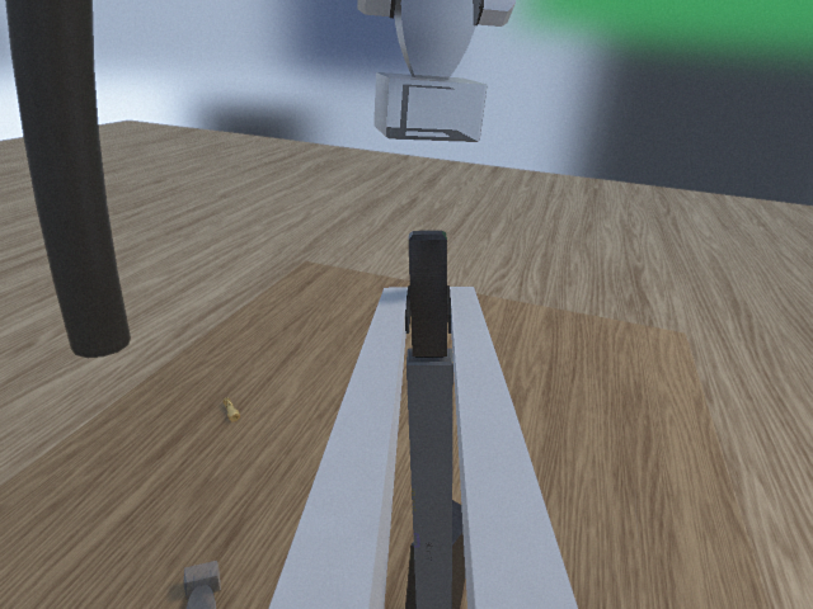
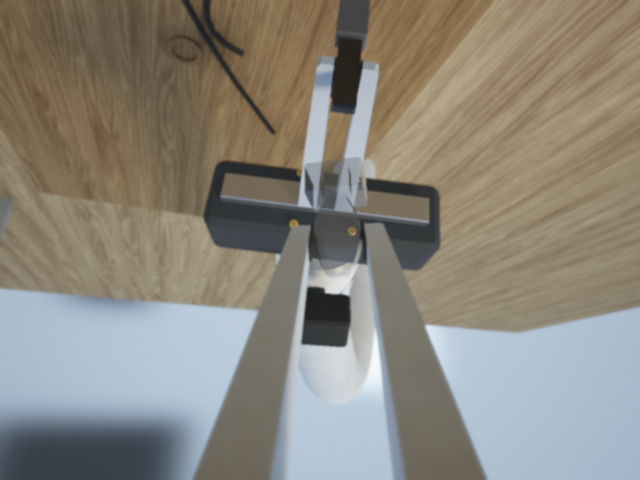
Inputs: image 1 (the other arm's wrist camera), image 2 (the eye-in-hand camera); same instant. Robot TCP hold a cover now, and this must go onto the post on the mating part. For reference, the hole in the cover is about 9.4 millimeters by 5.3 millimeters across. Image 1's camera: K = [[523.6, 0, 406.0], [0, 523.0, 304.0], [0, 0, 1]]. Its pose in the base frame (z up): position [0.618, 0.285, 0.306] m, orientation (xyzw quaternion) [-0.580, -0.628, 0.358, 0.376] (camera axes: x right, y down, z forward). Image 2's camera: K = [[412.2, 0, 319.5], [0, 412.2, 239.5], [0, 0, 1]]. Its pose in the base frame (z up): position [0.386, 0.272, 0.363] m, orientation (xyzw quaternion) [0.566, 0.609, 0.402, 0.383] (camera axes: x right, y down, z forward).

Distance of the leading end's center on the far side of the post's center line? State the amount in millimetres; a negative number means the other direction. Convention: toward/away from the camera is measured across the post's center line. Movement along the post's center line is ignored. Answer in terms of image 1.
-4
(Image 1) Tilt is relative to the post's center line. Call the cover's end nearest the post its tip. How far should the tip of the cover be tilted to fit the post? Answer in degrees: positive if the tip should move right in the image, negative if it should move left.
+6°
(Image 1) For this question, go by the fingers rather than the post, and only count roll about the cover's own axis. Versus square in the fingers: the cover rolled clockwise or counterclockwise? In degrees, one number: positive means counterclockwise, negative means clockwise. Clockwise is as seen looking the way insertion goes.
9
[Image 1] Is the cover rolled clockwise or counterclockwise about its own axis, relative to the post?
counterclockwise
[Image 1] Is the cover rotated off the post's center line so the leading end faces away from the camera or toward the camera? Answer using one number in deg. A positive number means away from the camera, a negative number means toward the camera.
0
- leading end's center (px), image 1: x=425, y=134
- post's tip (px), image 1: x=427, y=232
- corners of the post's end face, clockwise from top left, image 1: x=413, y=230, x=442, y=230, x=442, y=234, x=412, y=234
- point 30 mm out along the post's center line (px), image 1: x=425, y=93
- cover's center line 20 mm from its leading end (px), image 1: x=434, y=23
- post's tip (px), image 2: x=343, y=110
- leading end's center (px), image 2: x=336, y=171
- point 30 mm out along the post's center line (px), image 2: x=335, y=183
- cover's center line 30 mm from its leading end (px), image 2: x=338, y=253
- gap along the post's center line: 23 mm
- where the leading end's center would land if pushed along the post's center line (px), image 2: x=341, y=118
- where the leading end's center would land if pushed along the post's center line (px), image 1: x=426, y=238
